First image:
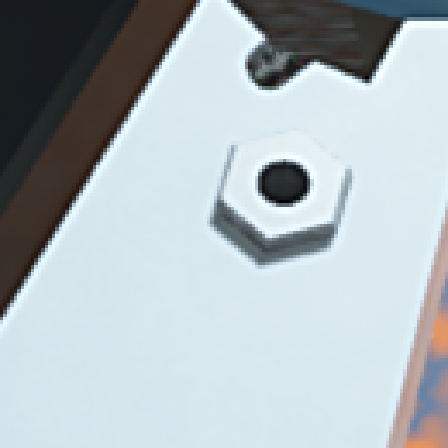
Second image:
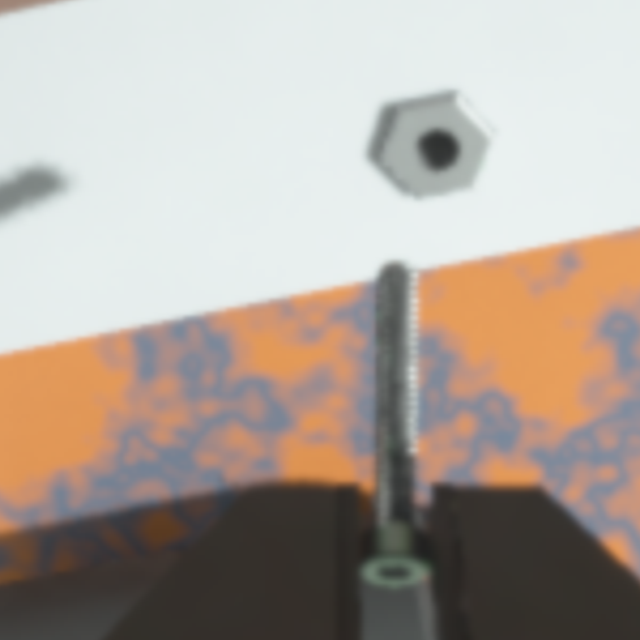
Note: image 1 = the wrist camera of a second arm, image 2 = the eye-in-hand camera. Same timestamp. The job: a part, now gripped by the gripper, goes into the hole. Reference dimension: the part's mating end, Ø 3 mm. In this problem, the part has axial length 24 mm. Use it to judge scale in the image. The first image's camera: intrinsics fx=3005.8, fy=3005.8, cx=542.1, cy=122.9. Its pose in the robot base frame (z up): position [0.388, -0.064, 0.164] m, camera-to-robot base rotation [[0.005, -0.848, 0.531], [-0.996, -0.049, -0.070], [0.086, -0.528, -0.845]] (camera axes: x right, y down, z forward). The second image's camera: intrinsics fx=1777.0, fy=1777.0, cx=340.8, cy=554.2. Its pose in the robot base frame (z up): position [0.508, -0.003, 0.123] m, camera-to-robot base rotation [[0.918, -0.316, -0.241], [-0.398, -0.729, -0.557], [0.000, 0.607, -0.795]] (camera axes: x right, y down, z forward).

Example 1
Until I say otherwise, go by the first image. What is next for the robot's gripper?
Tilt the part's back end 23° left and 13° away from the camera, pivoting on its tip. Move the part 1 mm right and 4 mm away from the camera. Then guide it straight in.
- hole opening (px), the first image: [283, 183]
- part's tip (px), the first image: [266, 68]
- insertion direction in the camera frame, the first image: [-0.09, 0.53, 0.84]
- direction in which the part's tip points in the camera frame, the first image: [-0.47, 0.29, 0.83]
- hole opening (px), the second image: [437, 150]
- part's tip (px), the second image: [397, 271]
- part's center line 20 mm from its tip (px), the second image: [394, 520]
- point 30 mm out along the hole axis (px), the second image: [456, 342]
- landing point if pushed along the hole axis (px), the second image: [390, 154]
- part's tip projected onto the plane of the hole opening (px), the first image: [263, 228]
